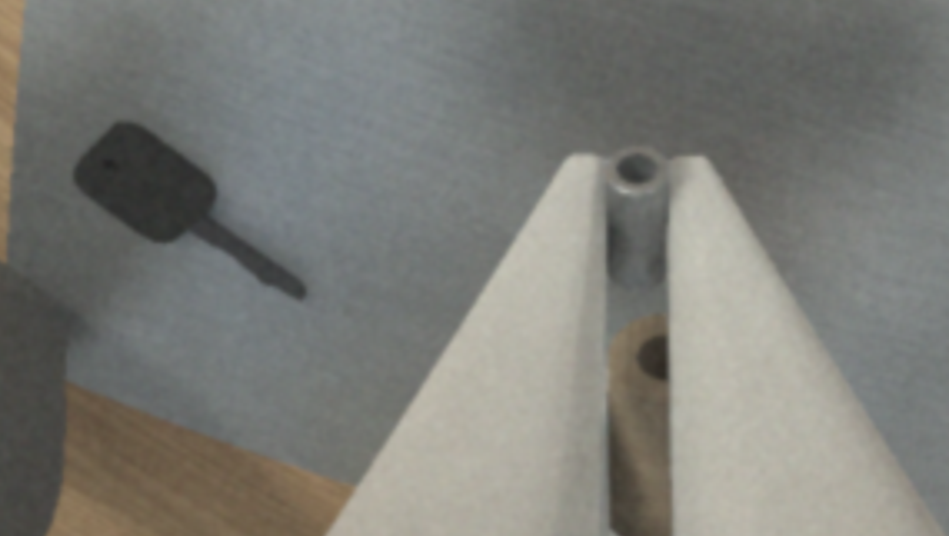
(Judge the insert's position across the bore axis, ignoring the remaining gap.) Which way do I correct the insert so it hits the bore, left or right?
right
